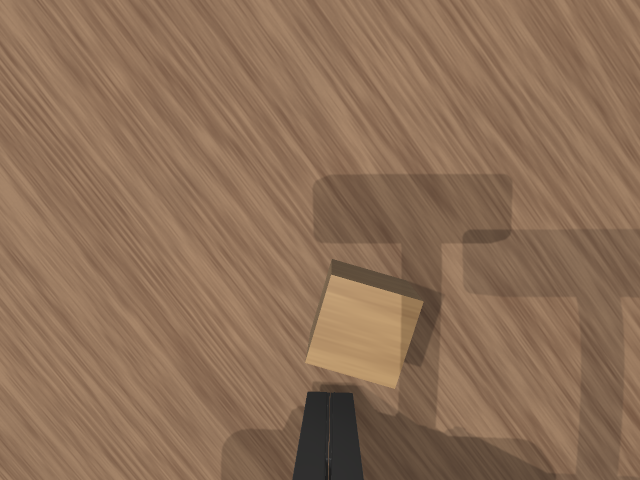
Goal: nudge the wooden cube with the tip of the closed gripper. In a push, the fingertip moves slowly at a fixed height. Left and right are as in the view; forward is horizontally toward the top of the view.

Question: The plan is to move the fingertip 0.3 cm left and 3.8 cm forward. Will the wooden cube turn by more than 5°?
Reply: Yes.

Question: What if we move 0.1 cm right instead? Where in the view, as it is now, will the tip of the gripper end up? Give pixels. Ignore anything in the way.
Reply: (330, 411)

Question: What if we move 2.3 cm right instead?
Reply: (389, 412)

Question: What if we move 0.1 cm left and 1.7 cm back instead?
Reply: (325, 451)

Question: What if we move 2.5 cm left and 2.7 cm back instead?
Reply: (267, 474)
